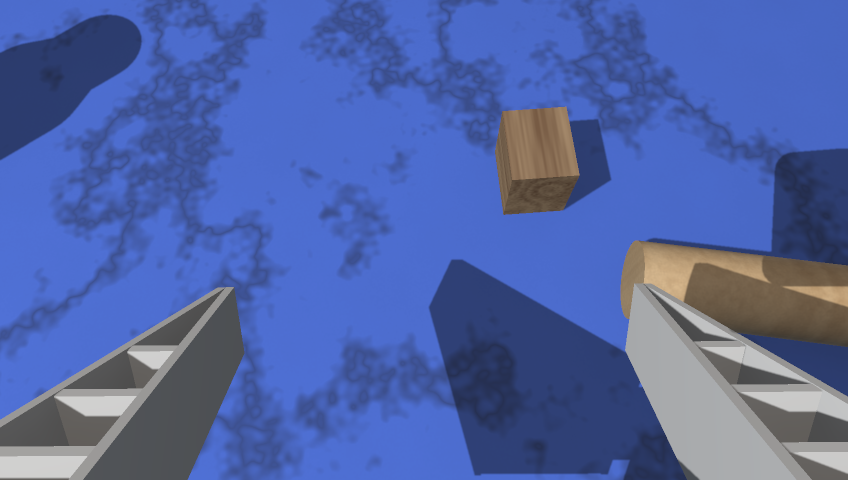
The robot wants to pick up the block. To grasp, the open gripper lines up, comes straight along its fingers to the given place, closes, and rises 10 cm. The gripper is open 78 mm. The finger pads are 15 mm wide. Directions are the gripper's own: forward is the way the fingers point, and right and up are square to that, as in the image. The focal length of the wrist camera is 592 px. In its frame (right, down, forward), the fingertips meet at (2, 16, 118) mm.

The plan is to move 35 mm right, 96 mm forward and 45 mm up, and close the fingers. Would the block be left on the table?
Yes

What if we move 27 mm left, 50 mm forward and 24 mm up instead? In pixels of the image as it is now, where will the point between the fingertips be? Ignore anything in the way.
(328, 143)

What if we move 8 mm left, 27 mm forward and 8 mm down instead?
(399, 292)

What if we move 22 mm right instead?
(543, 318)

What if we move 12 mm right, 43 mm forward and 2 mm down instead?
(477, 243)

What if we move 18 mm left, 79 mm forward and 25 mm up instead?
(373, 117)

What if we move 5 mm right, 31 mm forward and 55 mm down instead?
(454, 430)
